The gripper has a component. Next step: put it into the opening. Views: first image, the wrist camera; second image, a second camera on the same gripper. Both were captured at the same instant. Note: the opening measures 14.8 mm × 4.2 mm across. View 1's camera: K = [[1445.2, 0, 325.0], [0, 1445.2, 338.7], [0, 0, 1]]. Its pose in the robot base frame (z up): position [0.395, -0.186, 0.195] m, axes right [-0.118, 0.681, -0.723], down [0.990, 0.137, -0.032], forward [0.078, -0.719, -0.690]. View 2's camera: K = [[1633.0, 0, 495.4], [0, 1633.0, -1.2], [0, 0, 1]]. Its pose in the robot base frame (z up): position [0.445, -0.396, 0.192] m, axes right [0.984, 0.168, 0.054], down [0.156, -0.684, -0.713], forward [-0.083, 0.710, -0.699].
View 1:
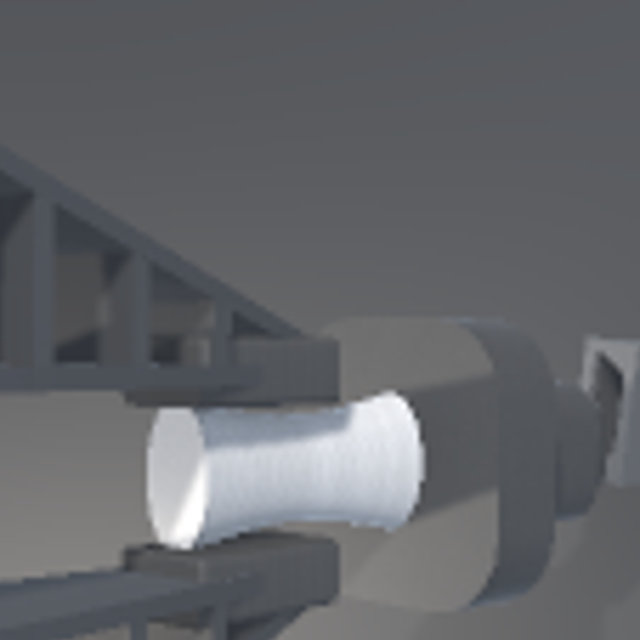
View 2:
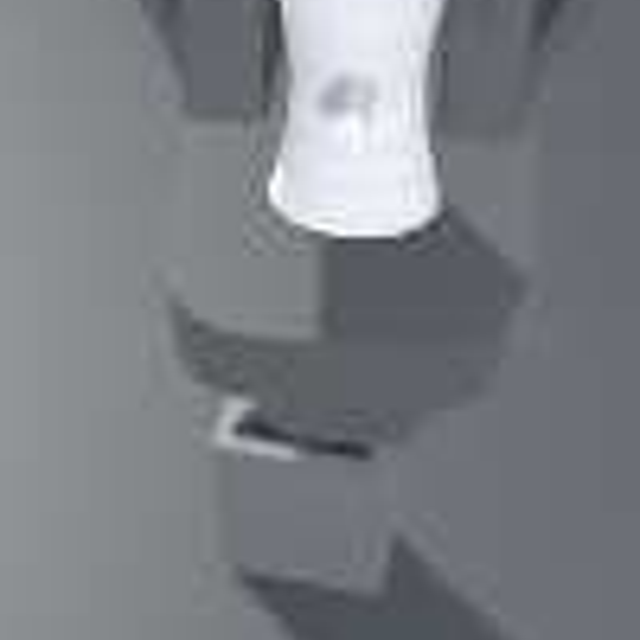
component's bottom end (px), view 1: [593, 446]
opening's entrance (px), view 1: [603, 410]
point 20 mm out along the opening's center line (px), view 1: [511, 411]
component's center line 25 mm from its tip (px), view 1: [476, 454]
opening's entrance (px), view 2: [305, 427]
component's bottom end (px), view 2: [348, 426]
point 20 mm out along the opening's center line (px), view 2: [300, 325]
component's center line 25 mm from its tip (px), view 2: [351, 293]
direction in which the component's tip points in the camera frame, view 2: [-0.08, 0.72, 0.69]
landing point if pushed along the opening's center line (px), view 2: [348, 433]
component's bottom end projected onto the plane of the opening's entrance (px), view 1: [600, 445]

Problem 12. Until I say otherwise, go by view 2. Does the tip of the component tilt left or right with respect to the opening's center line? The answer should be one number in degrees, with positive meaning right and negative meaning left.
-1.4

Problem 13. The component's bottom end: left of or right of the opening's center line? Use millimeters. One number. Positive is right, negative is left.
4.8

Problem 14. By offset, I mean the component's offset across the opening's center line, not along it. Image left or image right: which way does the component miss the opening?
Image right

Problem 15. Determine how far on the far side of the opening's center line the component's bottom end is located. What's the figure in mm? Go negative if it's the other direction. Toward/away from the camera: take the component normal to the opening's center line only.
-1.1

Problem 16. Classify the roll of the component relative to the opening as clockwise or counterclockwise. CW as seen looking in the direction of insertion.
counterclockwise

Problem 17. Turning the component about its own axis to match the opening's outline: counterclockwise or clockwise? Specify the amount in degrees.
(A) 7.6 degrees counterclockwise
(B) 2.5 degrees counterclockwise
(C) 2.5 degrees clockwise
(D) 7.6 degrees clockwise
D

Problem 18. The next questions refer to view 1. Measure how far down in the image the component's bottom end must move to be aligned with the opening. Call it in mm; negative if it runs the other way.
-4.8

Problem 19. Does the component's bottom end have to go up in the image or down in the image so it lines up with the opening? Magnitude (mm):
4.8 mm up
